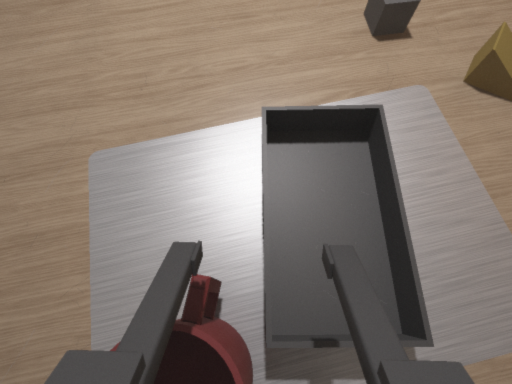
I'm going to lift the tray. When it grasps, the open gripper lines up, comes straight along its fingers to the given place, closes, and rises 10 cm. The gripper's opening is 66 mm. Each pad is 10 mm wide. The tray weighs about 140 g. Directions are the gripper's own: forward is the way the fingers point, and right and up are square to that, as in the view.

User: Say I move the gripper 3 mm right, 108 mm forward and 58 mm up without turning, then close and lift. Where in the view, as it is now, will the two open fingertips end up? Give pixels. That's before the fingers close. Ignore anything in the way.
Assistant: [227, 112] and [308, 113]

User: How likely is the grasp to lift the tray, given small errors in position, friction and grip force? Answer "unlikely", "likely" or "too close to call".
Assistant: unlikely

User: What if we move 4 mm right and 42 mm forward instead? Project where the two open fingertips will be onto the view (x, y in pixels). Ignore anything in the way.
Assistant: [221, 212] and [317, 214]

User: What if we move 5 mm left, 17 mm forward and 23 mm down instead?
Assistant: [202, 262] and [305, 265]

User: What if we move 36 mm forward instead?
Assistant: [213, 216] and [312, 218]

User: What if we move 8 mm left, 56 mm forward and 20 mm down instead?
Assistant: [209, 226] and [295, 227]
